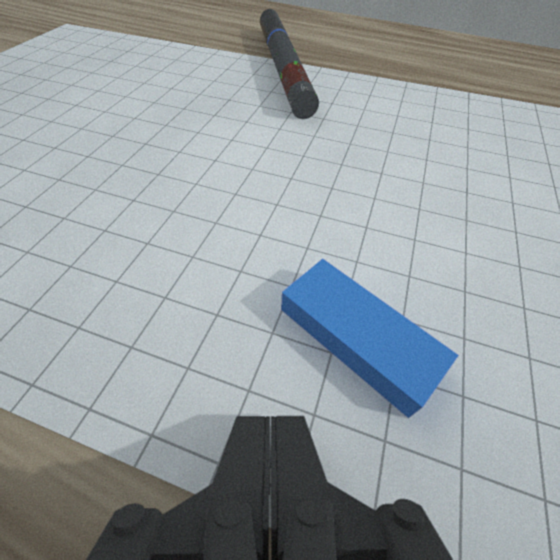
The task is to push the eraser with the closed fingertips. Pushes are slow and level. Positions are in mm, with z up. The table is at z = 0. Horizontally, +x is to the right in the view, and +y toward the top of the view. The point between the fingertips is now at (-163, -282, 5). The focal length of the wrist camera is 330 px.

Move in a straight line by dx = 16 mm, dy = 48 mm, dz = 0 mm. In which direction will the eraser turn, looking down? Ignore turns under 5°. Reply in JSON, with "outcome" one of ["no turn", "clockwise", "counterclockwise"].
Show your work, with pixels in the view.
The push goes from (270, 435) to (319, 285).
In the view, it goes mostly up.
The center of mass is at (361, 330).
The push's line passes left of the center of mass.
Pushing up, left of the center of mass, turns it clockwise.
Answer: {"outcome": "clockwise"}

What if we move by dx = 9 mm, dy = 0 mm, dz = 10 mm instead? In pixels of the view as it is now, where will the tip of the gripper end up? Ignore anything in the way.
(310, 426)
